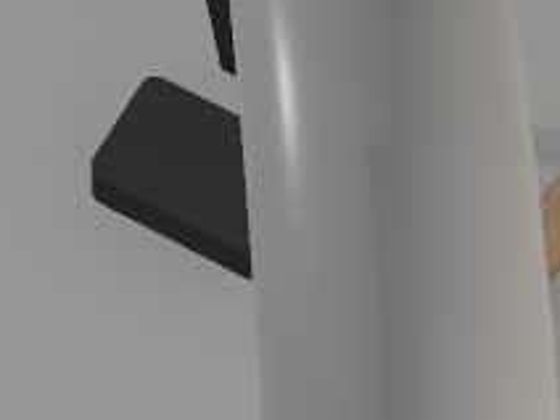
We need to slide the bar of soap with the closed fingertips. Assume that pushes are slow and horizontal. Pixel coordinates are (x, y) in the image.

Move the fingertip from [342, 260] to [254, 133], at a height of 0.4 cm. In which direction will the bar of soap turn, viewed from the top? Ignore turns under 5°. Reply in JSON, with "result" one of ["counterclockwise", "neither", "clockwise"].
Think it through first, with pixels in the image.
In the image, it goes mostly up.
The center of mass is at [203, 177]. Projected to the push's height, it's at [203, 185].
The push's line passes right of the center of mass.
Pushing up, right of the center of mass, turns it counterclockwise.
Answer: {"result": "counterclockwise"}
